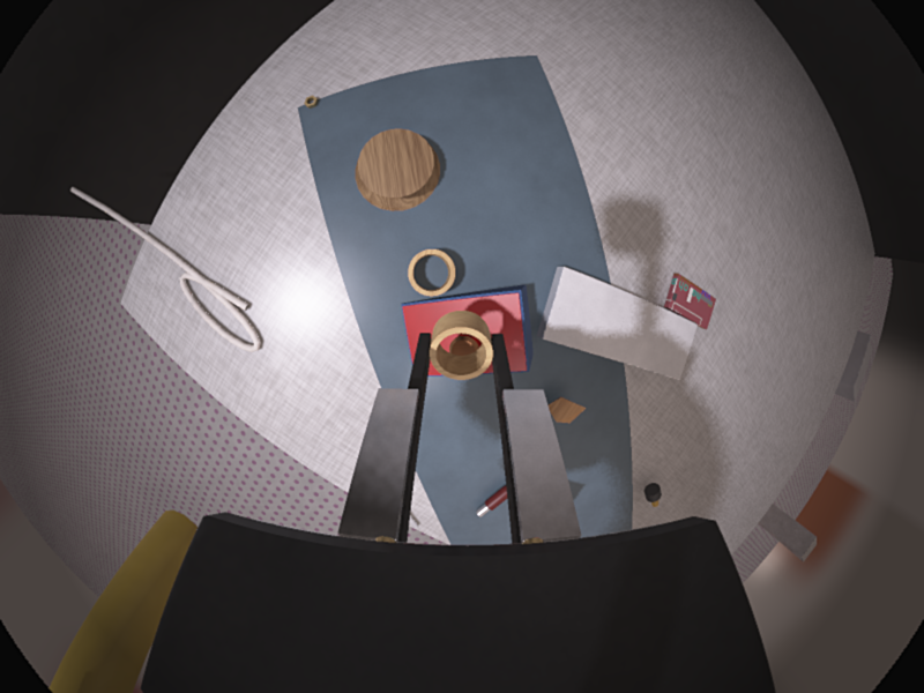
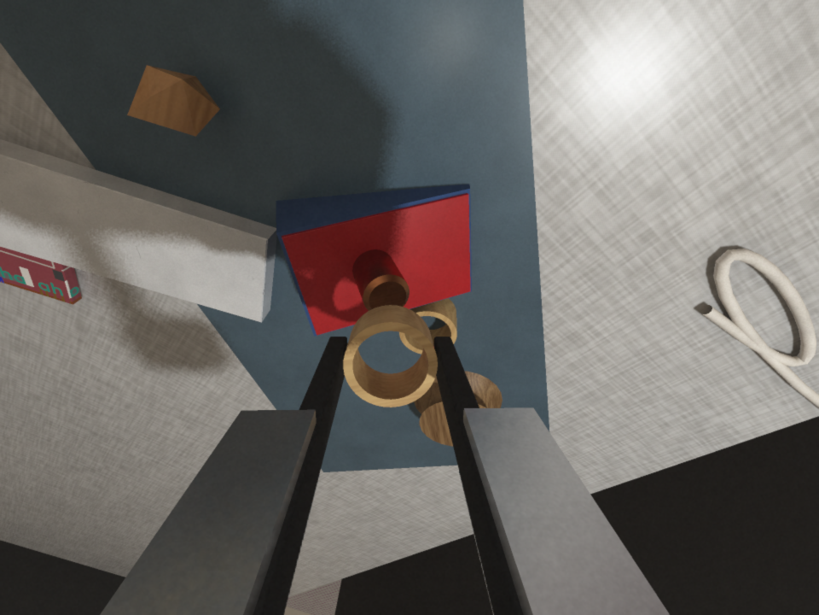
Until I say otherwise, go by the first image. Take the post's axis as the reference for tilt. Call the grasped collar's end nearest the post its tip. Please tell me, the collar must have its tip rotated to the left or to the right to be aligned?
To the right.
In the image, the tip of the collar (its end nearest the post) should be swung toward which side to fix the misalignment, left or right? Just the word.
right
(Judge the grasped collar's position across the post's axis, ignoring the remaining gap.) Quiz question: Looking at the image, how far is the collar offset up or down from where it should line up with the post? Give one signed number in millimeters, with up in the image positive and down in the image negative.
+13.2 mm
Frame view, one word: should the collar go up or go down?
down
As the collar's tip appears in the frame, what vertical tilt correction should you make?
Tip tilted down
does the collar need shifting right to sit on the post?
no
